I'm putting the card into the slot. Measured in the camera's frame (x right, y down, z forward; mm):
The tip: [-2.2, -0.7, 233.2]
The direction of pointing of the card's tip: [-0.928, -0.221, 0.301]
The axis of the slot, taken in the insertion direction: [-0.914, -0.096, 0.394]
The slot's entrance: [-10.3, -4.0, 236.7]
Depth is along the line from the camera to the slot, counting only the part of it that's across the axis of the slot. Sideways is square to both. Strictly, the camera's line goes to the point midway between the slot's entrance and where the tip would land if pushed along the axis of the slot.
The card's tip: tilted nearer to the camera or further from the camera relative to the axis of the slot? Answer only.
nearer
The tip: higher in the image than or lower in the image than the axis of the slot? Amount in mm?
2 mm lower
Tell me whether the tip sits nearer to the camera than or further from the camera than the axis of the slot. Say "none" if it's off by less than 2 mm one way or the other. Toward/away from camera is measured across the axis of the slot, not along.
none
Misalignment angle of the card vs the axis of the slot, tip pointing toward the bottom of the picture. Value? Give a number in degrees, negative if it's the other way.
-7
